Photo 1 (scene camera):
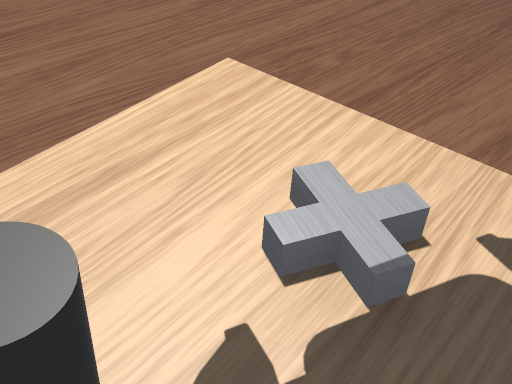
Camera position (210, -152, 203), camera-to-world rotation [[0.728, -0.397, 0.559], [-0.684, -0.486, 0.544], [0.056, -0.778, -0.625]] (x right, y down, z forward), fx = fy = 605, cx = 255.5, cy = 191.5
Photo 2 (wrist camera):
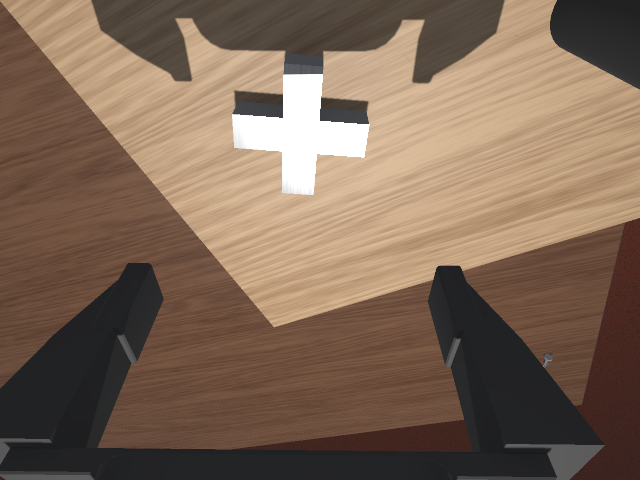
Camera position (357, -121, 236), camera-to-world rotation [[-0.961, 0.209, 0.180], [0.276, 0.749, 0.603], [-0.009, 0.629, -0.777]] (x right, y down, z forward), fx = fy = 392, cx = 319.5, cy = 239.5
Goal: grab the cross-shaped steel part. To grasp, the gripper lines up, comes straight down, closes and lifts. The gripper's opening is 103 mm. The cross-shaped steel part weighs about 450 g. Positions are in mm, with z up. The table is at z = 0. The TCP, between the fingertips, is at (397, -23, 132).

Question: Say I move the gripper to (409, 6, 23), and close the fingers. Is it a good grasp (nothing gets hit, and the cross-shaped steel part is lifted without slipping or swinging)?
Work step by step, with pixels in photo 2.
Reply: Open fingertips: (220, 195) and (381, 196)
Their height above the table: 23 mm
Way in: clear.
Between the pads: nothing. They close 3 mm short of it.
Answer: No

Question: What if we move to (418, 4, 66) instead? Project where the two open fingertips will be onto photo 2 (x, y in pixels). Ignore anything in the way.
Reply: (188, 238) and (372, 239)

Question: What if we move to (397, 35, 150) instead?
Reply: (214, 404) and (454, 407)

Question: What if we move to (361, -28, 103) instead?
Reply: (252, 206) and (504, 209)

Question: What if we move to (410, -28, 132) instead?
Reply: (119, 278) and (394, 280)

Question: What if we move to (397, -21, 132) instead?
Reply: (161, 285) and (432, 287)

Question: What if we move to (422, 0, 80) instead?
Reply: (170, 250) and (366, 252)

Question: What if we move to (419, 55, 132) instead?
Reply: (199, 394) and (403, 396)

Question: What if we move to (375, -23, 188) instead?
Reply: (160, 421) and (563, 425)
